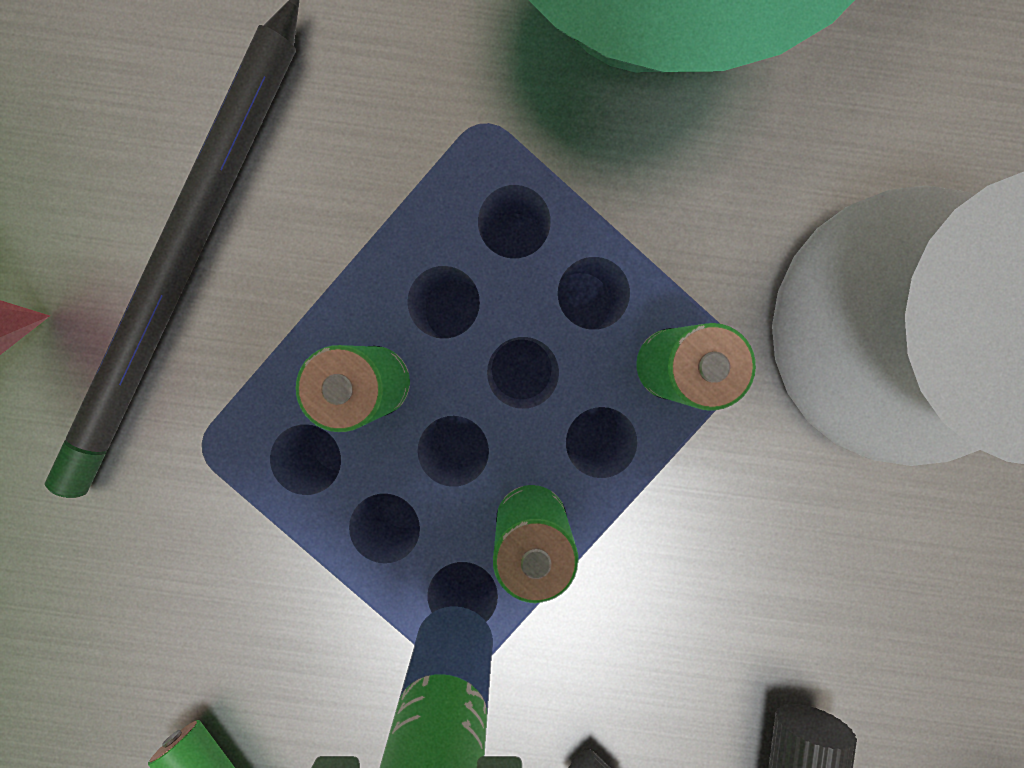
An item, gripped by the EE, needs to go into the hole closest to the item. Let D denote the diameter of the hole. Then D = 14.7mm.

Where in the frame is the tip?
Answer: (455, 640)
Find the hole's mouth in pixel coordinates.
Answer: (462, 596)
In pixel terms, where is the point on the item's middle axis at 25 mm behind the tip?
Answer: (436, 742)
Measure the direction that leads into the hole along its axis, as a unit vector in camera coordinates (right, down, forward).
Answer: [0.00, -0.05, 1.00]
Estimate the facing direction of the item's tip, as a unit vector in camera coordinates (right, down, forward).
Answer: [0.01, -0.19, 0.98]
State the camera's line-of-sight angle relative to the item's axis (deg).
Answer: 34 deg
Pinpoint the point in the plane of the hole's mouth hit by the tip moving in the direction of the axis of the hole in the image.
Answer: (461, 611)
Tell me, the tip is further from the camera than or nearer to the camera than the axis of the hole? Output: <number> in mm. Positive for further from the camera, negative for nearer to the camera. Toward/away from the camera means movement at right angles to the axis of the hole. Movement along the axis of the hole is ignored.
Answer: 3.2
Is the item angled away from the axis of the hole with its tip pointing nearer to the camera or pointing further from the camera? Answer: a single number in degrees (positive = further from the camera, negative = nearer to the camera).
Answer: -8
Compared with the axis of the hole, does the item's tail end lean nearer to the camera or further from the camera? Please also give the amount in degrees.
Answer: Further, 8 deg
